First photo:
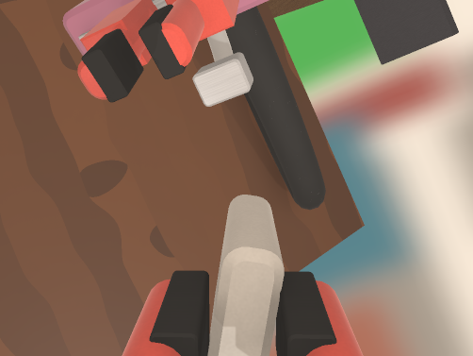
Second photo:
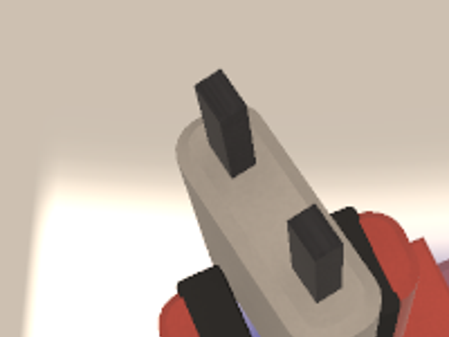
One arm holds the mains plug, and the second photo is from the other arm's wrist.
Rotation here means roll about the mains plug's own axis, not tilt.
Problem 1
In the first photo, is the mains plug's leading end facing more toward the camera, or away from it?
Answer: Away

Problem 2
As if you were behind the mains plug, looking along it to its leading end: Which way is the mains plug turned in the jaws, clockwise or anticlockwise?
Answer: Clockwise

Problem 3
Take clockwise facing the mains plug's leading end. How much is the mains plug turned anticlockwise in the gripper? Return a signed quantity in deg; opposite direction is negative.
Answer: 8.7

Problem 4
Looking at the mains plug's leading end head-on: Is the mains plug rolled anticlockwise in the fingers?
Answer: Yes

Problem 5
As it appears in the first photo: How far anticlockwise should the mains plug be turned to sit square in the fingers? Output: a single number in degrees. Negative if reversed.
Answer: 8.7
